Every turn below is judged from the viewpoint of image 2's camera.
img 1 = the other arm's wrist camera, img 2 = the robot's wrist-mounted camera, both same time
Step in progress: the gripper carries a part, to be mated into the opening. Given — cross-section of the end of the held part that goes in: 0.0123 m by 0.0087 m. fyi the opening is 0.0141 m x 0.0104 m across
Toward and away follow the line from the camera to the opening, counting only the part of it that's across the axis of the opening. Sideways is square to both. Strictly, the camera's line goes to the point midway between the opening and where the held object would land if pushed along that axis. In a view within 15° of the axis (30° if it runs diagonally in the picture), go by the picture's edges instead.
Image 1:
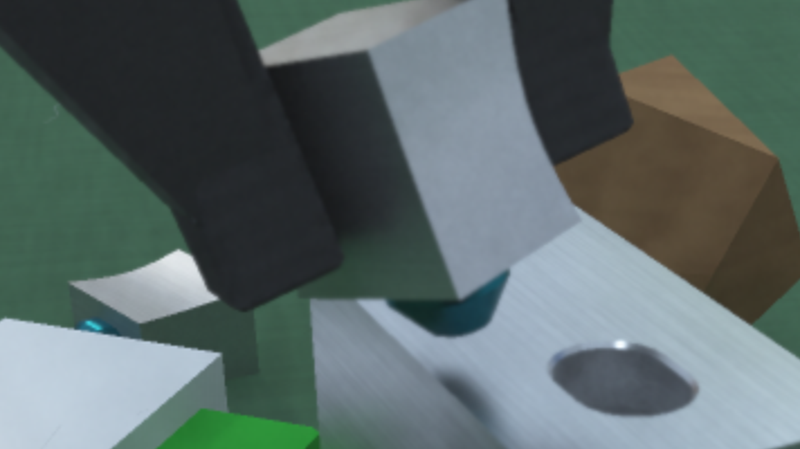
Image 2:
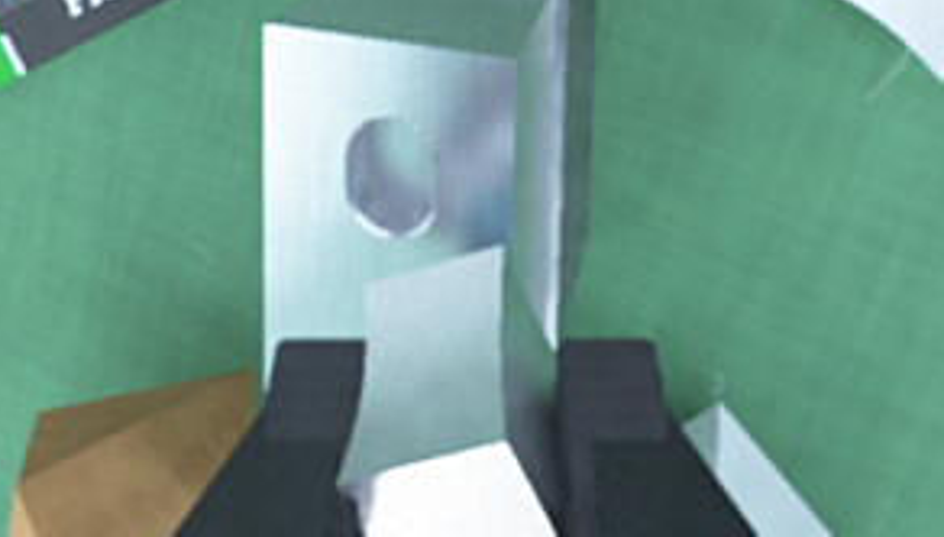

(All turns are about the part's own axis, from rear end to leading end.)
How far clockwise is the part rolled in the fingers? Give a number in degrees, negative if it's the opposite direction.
-22
